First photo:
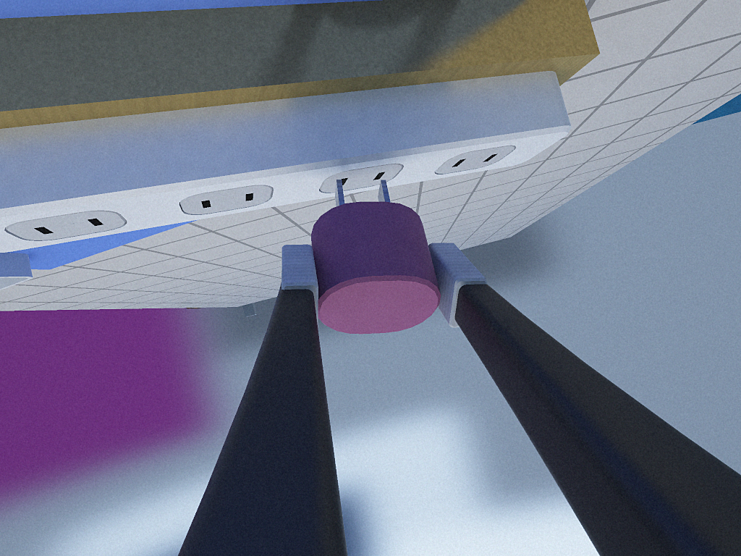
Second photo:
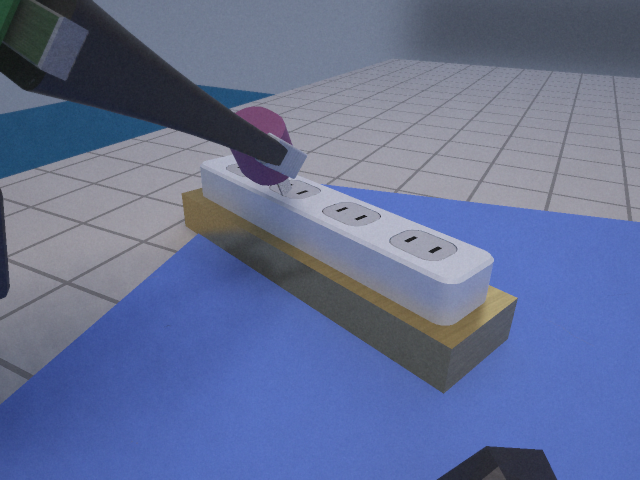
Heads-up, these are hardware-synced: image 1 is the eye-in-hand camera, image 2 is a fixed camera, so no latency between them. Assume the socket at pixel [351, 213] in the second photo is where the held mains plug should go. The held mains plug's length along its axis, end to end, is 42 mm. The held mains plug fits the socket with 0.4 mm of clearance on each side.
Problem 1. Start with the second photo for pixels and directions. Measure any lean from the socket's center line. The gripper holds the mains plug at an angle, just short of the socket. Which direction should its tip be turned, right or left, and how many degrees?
Left, 12.0 degrees
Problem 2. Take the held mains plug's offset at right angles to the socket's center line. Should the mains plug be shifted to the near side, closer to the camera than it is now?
Yes
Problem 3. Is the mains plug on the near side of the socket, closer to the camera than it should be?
No
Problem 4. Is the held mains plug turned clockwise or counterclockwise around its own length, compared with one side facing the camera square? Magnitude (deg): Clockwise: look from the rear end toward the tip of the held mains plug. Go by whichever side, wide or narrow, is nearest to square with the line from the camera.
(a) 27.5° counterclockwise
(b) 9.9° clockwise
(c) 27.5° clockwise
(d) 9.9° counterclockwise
a
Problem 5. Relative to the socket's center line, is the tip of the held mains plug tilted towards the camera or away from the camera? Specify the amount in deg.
30.3° away
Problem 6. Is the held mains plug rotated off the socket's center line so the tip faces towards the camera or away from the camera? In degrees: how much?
30.3° away
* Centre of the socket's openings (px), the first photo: [228, 200]
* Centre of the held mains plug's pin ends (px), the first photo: [360, 187]
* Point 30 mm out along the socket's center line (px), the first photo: [250, 297]
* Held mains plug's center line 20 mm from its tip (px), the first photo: [368, 239]
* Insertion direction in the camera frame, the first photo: [-0.24, -0.97, 0.07]
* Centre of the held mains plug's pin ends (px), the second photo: [278, 186]
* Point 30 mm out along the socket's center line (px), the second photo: [354, 153]
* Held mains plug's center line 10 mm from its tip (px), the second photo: [273, 174]
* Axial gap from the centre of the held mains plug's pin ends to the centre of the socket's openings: 0.007 m
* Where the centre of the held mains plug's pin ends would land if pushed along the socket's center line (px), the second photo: [278, 199]
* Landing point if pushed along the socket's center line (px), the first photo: [354, 163]
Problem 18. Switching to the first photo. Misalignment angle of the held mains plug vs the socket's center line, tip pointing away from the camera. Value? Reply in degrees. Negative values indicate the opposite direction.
+31.5
